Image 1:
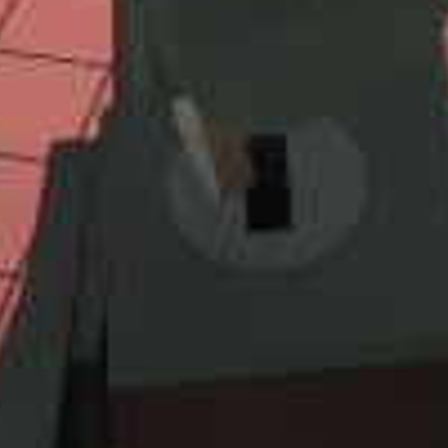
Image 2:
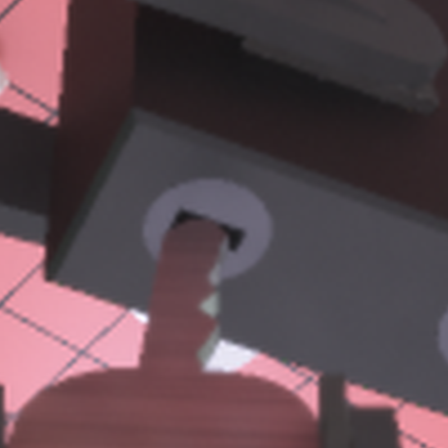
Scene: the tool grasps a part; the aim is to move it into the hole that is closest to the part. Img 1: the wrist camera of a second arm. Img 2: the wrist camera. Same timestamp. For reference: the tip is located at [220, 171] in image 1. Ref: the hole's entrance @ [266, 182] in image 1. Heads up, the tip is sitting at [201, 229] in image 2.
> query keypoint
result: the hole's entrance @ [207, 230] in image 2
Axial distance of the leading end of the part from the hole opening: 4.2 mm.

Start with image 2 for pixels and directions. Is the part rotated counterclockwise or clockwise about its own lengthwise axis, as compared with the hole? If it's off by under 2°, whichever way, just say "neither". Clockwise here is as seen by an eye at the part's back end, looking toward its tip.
Counterclockwise

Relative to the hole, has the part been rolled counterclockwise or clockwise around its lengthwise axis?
Counterclockwise

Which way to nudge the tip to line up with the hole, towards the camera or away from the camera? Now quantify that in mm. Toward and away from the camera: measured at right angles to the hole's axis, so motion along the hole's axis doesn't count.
Away, 4 mm

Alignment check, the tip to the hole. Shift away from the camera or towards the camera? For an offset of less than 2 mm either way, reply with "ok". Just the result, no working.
Away

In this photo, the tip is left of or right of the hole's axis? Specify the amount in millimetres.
Left, 1 mm

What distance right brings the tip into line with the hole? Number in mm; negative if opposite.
1

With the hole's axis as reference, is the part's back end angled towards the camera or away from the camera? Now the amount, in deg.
Towards, 9.9°

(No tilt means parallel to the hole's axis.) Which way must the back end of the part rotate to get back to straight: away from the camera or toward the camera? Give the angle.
Away from the camera, 9.9°

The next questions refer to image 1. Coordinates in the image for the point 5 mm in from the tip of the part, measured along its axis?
[208, 130]

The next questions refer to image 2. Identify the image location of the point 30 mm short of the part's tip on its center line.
[171, 414]

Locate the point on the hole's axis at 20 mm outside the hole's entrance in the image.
[210, 374]

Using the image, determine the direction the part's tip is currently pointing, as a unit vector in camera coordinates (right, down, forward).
[0.07, -0.27, 0.96]

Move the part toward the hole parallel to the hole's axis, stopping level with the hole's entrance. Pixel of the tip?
[200, 201]

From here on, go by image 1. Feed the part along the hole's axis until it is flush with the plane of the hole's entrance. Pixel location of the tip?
[222, 214]

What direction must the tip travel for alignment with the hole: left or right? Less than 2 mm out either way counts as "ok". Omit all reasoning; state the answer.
Right

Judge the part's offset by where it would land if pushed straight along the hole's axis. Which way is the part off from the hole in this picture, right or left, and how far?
Left, 3 mm

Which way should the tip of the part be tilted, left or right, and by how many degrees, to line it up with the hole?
Left, 6.6 degrees
